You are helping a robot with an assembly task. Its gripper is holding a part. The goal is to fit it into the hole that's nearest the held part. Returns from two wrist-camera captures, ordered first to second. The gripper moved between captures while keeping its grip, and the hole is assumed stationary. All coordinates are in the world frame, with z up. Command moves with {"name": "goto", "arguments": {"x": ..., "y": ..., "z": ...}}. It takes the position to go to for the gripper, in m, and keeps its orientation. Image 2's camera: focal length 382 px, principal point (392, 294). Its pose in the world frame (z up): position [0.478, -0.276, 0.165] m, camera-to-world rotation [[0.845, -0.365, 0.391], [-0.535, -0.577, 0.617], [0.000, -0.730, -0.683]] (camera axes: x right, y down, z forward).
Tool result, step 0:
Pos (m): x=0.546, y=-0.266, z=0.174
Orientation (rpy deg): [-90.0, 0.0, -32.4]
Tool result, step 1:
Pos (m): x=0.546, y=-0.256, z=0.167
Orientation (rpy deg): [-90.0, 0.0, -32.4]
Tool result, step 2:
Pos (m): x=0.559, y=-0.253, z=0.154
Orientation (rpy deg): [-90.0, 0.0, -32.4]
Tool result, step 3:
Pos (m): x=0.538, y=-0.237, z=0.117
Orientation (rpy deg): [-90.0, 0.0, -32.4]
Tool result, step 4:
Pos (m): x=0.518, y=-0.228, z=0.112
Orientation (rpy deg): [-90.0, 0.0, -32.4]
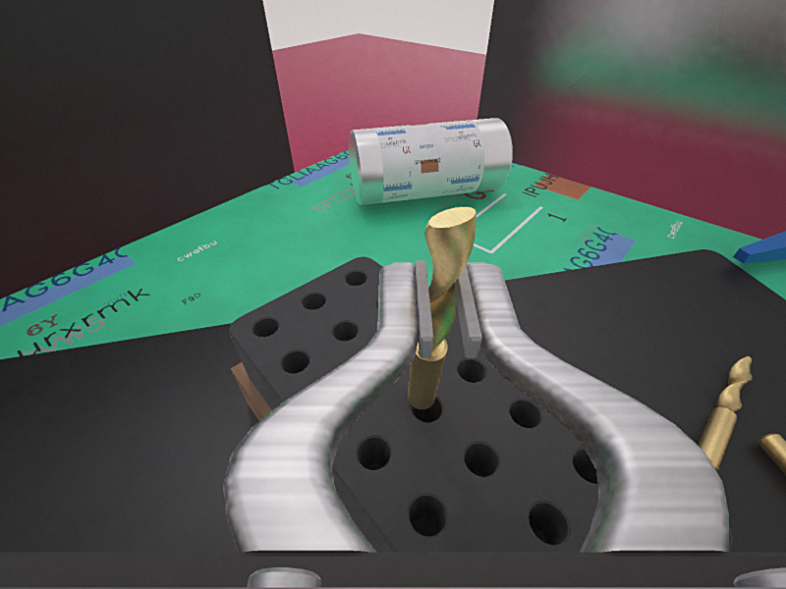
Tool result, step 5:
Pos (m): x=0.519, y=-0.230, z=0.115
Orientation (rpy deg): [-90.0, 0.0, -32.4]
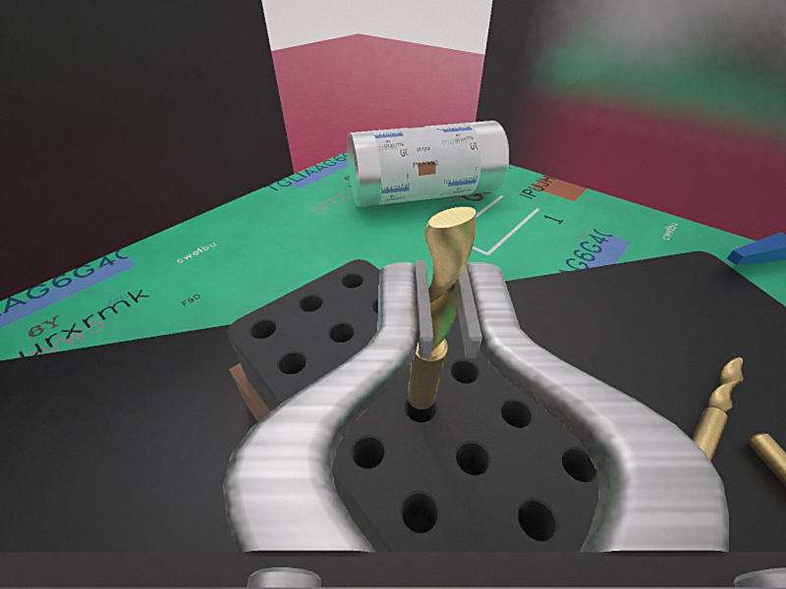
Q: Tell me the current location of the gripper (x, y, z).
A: x=0.519, y=-0.230, z=0.115

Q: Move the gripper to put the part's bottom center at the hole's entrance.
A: {"name": "goto", "arguments": {"x": 0.518, "y": -0.231, "z": 0.112}}

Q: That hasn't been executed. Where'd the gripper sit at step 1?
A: x=0.546, y=-0.256, z=0.167
